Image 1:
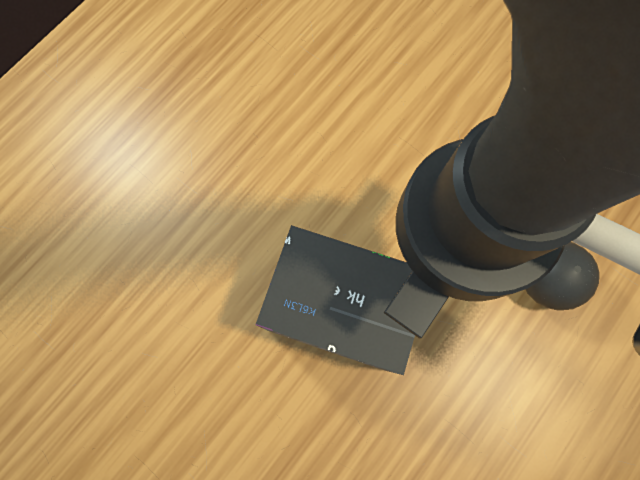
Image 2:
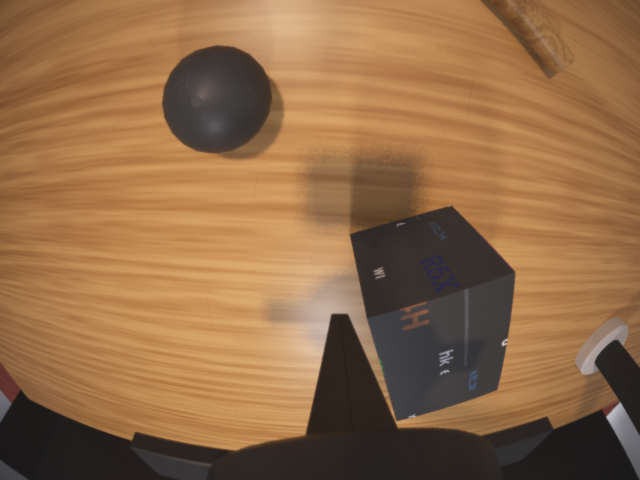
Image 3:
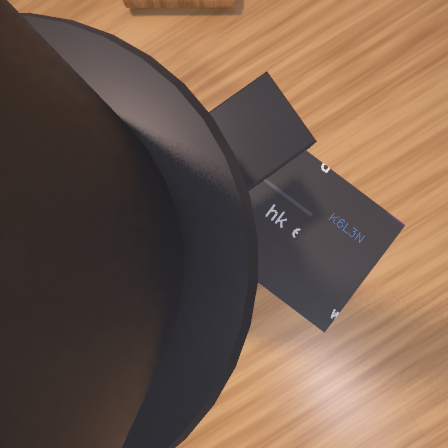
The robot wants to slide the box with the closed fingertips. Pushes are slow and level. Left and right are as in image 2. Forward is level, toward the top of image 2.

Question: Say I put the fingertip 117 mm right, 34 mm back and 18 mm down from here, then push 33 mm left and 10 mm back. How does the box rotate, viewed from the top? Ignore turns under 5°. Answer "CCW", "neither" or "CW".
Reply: CW
